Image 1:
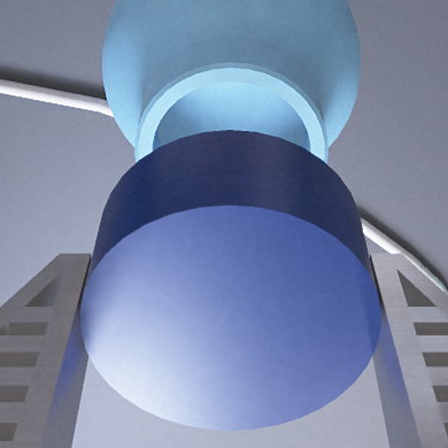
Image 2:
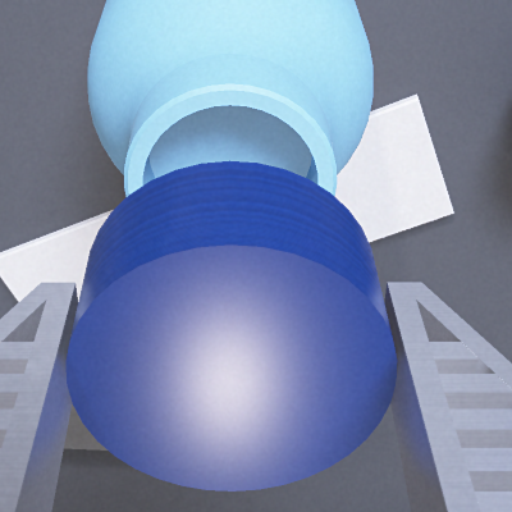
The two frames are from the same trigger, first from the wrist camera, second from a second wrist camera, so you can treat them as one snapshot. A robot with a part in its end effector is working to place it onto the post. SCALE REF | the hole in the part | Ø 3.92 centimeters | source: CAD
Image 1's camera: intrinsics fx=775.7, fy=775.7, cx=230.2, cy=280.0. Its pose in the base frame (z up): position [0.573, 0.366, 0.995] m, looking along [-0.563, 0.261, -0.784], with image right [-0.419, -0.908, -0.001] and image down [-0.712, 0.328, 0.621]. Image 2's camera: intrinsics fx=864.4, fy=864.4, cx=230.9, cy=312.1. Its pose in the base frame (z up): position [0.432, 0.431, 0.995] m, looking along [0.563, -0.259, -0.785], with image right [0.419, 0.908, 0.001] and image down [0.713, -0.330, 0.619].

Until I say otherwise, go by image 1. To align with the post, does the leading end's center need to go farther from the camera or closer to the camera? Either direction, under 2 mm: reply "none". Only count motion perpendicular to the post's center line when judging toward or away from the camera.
none
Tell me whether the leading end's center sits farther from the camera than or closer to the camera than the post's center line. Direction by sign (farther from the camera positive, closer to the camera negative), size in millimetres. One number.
0
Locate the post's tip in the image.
[231, 156]
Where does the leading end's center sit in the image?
[231, 247]
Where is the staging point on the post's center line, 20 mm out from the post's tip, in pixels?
[231, 212]
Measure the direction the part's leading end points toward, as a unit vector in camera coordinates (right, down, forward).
[0.00, -0.62, 0.78]
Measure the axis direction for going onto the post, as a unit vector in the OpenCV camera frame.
[0.00, -0.62, 0.78]
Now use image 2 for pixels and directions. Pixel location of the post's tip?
[230, 187]
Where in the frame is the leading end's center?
[231, 289]
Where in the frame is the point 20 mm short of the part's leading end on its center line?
[231, 377]
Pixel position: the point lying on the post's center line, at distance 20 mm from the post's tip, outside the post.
[230, 249]
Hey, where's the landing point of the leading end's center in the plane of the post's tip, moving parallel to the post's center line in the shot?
[230, 187]
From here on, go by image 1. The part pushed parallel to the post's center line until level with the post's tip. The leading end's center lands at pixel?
[231, 156]
